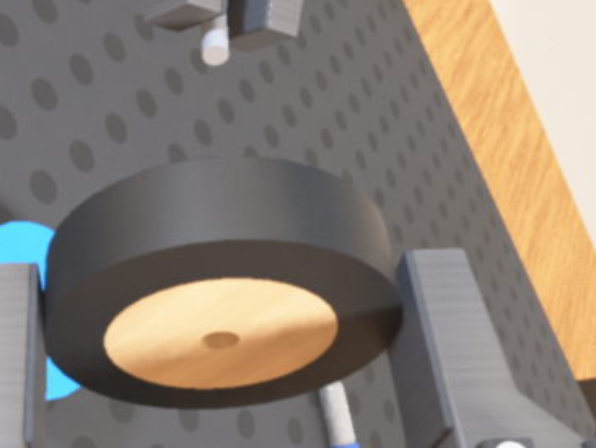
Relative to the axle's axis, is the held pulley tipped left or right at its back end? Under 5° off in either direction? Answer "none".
none
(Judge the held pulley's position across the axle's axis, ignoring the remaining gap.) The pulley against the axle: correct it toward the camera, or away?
away
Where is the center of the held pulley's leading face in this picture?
(212, 263)
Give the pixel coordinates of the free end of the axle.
(215, 55)
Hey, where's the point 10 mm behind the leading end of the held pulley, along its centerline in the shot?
(217, 314)
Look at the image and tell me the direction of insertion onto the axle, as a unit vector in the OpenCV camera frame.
[0.02, -0.87, 0.50]
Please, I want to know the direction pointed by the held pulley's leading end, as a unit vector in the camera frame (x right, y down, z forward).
[-0.02, -0.86, 0.50]
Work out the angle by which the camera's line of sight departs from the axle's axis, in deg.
43°
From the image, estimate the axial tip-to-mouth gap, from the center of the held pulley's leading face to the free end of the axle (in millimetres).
51 mm
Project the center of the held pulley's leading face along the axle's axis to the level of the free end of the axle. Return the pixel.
(202, 48)
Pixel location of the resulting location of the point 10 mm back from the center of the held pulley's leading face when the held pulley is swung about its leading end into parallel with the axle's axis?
(214, 315)
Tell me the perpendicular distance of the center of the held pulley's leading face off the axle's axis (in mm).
3 mm
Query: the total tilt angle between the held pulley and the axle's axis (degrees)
2°
